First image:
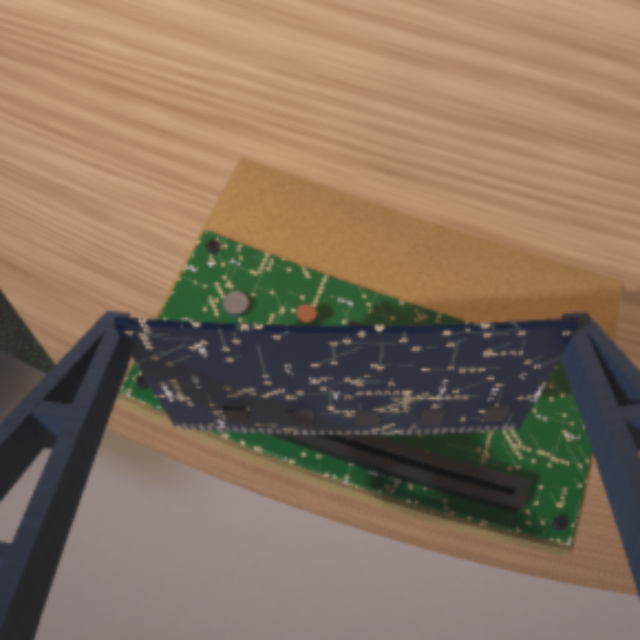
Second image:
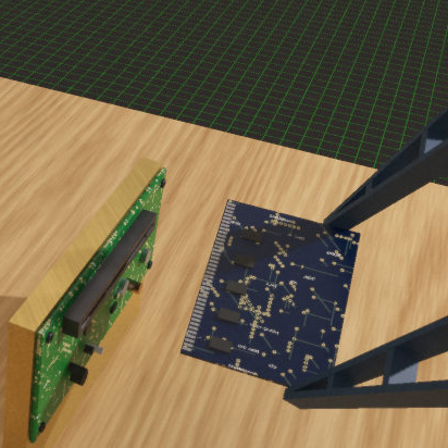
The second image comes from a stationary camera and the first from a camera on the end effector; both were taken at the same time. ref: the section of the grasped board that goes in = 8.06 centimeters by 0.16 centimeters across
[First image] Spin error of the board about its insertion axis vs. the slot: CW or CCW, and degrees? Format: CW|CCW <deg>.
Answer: CCW 19
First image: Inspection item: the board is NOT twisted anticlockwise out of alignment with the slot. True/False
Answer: False
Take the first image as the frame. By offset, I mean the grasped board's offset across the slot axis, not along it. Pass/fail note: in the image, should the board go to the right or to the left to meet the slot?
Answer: To the right
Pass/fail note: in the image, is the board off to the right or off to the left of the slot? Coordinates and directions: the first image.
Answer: Off to the left
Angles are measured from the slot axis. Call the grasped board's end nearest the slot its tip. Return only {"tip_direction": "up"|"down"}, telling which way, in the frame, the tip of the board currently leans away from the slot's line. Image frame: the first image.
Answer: {"tip_direction": "down"}
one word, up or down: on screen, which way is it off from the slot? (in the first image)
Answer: down
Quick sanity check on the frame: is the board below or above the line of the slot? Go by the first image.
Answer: Below
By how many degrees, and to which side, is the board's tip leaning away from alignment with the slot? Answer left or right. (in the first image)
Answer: 6 degrees, right
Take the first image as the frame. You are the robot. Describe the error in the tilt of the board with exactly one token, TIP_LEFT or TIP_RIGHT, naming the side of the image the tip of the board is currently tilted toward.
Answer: TIP_RIGHT
